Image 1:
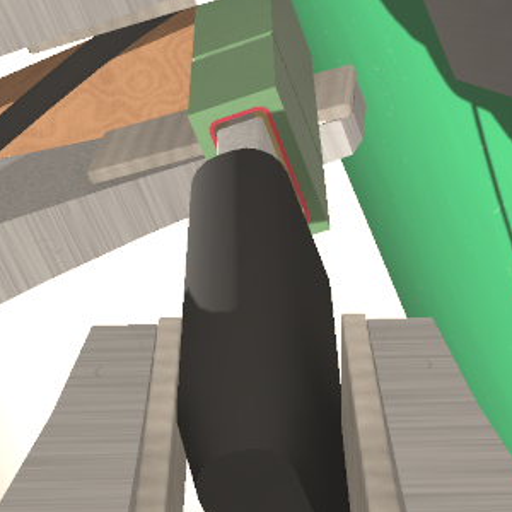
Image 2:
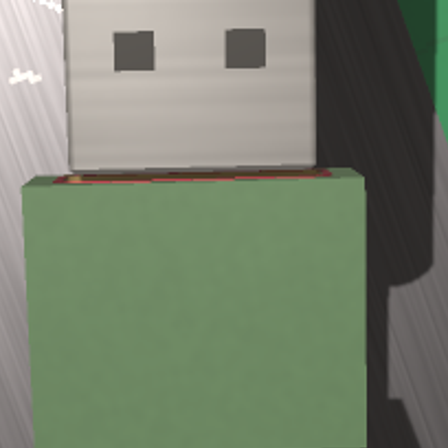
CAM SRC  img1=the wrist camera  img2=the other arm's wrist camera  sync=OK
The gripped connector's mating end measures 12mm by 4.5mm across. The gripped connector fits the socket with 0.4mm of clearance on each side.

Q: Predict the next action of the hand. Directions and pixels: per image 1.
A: It's lined up and straight, so push it straight in.
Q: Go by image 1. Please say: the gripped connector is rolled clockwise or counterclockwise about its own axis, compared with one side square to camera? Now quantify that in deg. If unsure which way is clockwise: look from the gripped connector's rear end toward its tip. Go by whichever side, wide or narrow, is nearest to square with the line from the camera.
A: 19° counterclockwise
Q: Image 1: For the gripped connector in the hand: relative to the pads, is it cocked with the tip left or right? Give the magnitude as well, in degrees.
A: 0°
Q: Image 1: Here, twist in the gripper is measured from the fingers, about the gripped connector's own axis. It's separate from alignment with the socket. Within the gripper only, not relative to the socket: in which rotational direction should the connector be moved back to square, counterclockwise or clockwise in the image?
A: Clockwise
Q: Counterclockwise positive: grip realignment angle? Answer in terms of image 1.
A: -19°
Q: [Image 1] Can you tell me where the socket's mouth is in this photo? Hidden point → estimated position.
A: (260, 173)
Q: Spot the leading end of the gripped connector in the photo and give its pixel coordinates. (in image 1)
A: (260, 175)
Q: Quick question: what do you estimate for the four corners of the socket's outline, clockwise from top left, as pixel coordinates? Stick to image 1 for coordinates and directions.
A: (211, 125), (264, 108), (308, 220), (257, 236)
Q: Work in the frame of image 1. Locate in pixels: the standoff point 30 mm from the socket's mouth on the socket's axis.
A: (265, 350)
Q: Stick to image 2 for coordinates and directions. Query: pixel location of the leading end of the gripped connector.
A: (192, 169)
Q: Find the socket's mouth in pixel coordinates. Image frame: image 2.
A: (193, 176)
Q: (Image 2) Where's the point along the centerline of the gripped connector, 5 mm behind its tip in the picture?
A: (190, 64)
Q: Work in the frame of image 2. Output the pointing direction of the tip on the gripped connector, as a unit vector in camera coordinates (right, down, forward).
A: [0.02, 0.97, 0.25]
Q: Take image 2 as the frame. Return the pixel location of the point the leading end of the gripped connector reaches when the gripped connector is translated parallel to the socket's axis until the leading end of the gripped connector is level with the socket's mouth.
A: (193, 176)
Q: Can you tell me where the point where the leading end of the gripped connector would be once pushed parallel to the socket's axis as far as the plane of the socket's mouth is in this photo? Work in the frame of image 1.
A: (260, 173)
